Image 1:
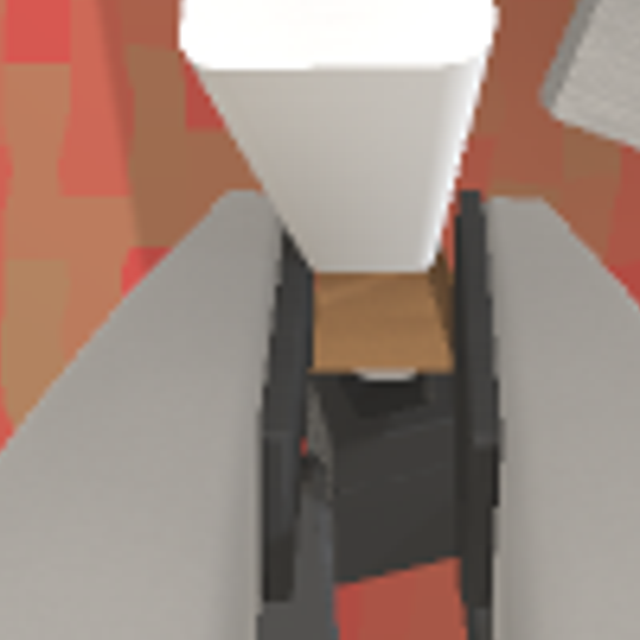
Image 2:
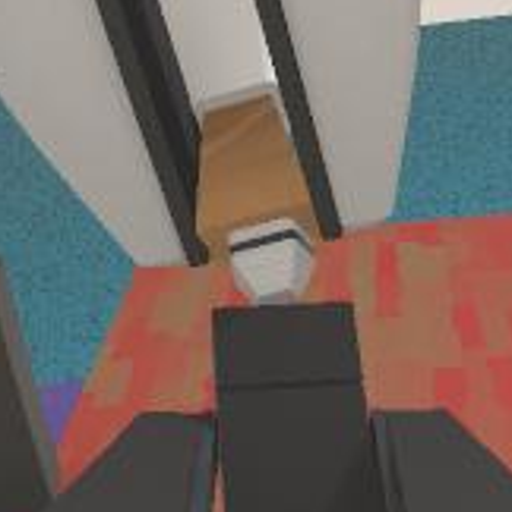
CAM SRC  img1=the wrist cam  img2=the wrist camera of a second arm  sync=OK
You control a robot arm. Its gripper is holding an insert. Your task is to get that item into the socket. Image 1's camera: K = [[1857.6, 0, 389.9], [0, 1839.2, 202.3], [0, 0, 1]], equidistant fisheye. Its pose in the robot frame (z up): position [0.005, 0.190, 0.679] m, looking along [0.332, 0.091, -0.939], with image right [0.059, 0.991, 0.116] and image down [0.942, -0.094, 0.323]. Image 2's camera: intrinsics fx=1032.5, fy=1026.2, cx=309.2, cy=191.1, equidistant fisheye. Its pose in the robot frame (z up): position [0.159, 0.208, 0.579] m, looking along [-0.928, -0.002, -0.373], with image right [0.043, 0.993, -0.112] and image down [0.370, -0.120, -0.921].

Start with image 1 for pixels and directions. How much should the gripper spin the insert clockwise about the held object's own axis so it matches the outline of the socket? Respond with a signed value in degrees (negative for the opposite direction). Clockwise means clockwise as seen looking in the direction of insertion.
-17

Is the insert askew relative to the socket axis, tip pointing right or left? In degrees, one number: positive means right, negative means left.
4

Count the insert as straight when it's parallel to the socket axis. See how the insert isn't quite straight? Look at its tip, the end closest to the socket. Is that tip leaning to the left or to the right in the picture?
Right

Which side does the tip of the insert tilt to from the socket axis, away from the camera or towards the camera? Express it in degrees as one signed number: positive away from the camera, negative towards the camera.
1

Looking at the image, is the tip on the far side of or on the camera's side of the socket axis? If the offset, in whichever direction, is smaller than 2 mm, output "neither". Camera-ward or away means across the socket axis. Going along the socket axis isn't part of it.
neither
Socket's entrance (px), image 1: (388, 384)
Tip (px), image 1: (389, 366)
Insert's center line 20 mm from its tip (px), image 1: (373, 236)
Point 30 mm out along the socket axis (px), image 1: (394, 179)
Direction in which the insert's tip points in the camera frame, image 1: [0.06, 0.58, 0.81]
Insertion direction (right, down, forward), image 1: [-0.02, 0.59, 0.80]
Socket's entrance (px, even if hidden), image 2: (279, 327)
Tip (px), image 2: (276, 298)
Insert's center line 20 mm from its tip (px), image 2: (246, 134)
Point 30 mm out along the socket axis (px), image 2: (256, 83)
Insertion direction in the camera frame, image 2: [0.10, 0.83, -0.56]
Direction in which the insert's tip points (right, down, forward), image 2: [0.18, 0.82, -0.55]
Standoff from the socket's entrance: 3.0 mm
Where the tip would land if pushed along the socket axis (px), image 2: (279, 327)
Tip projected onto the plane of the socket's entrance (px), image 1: (388, 384)
